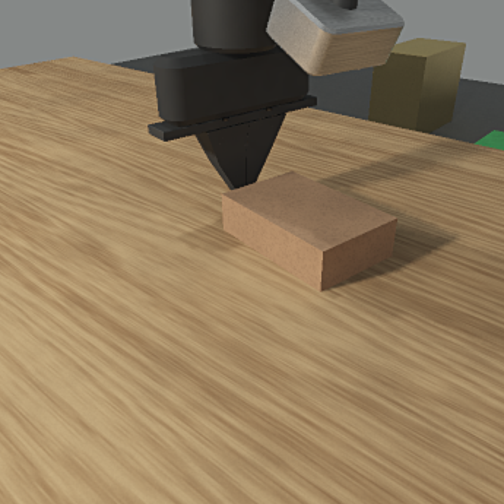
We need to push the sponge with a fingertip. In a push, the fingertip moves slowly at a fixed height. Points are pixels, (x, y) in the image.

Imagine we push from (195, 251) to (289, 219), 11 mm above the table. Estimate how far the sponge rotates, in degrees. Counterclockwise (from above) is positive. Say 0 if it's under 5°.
-23
